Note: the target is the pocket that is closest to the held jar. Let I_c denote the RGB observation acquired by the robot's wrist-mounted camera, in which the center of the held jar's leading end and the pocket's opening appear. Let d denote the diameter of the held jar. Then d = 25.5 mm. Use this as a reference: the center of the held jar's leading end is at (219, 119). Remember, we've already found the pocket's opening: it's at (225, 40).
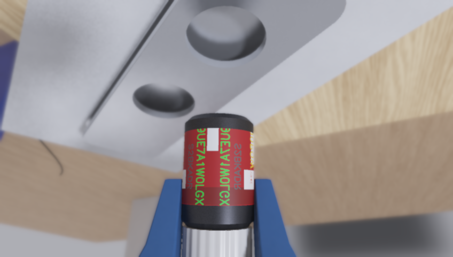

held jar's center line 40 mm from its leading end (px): (217, 232)
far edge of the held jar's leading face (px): (219, 125)
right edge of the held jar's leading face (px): (248, 120)
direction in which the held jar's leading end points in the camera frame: [0.01, -0.98, 0.19]
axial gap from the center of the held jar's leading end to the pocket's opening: 31.7 mm
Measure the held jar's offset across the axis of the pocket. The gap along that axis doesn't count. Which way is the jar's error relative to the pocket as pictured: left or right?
Left
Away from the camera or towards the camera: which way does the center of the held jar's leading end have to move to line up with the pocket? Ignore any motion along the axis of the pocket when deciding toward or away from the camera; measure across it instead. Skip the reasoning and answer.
towards
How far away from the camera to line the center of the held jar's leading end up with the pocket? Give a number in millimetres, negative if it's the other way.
-8.8
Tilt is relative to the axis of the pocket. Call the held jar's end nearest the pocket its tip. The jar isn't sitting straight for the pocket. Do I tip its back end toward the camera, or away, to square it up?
Toward
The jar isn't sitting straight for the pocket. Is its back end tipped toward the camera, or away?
Away
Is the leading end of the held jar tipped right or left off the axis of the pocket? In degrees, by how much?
right, 1°
